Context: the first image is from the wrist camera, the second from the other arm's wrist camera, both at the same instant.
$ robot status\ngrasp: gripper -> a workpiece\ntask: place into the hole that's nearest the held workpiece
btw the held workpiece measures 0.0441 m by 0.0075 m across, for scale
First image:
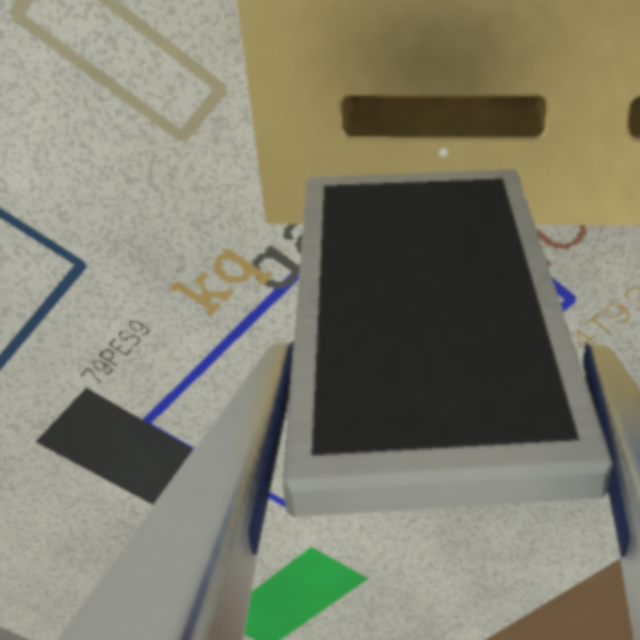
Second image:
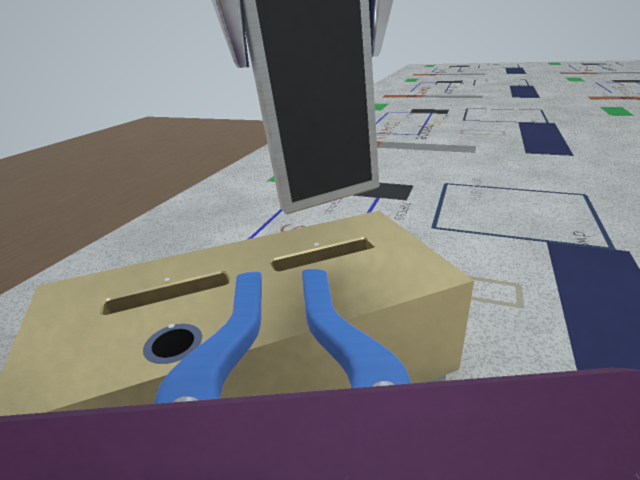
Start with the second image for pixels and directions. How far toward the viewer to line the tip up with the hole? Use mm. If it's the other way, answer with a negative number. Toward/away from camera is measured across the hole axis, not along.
7
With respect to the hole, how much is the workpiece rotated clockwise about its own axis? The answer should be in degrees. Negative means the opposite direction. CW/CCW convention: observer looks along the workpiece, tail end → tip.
0
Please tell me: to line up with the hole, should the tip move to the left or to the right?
Left
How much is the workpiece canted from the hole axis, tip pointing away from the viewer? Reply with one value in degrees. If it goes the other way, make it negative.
2
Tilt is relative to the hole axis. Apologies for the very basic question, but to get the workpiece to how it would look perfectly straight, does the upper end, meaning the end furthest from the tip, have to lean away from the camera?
Yes
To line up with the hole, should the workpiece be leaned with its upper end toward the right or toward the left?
Its upper end should be leaned toward the right.
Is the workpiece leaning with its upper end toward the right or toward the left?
Its upper end is leaning toward the left.
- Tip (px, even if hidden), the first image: [412, 185]
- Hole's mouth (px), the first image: [443, 118]
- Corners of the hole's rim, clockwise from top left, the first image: [340, 97], [547, 97], [544, 138], [342, 138]
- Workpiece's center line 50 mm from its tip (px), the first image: [430, 334]
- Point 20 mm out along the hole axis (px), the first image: [443, 158]
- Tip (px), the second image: [331, 199]
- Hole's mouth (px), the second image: [323, 253]
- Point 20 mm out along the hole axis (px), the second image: [321, 212]
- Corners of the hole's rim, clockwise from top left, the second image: [269, 260], [365, 237], [376, 246], [276, 271]
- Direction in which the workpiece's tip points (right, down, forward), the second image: [0.13, 0.86, 0.50]
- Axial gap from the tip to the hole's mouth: 23 mm
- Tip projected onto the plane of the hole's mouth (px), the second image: [332, 245]
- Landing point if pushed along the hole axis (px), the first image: [415, 138]
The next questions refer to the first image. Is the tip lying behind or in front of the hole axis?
Behind
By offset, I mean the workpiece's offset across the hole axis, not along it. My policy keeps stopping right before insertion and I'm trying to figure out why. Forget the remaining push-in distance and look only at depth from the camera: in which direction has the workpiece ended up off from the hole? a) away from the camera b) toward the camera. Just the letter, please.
a
